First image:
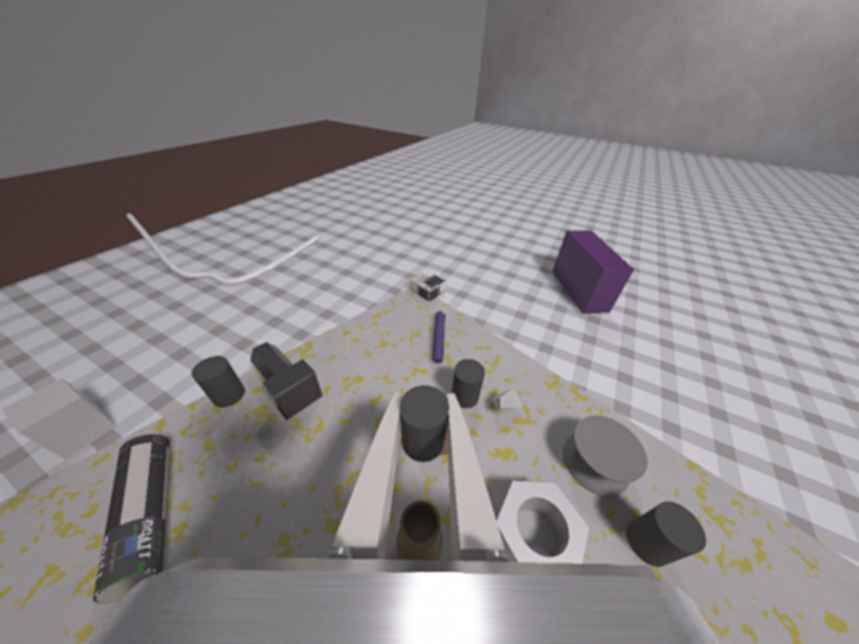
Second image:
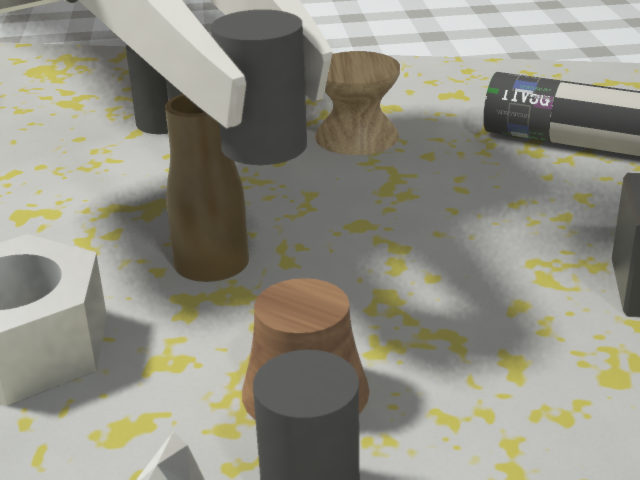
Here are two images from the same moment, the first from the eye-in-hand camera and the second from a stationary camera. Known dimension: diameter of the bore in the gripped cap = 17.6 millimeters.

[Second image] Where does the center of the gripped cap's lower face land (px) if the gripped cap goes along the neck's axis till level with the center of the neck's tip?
(264, 146)
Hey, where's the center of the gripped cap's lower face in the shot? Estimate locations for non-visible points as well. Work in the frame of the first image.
(423, 441)
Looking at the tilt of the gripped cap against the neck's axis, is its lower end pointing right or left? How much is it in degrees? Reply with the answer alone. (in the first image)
0 deg
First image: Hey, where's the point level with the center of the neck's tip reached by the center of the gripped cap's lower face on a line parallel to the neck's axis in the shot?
(423, 441)
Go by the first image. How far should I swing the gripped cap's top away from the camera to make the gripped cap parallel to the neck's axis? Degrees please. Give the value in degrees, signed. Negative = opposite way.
0
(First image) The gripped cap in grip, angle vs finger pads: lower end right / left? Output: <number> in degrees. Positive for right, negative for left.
0
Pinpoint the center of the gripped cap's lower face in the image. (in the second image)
(264, 146)
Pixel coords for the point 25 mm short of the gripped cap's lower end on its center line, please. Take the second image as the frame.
(258, 45)
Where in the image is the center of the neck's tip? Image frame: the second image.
(196, 103)
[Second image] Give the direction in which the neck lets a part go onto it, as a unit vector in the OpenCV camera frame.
[0.03, 0.86, 0.52]
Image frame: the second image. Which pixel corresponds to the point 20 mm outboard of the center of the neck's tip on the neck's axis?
(188, 28)
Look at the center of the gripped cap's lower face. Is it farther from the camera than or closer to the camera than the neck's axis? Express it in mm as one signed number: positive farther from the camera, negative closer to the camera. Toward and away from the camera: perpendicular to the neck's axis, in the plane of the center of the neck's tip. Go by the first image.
33
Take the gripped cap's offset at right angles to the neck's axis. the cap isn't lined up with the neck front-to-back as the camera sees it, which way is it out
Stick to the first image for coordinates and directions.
back, away from the camera
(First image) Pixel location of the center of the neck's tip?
(420, 522)
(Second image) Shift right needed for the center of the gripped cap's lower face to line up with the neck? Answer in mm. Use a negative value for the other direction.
-16
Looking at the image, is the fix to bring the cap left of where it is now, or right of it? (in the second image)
The fix is to bring it left.
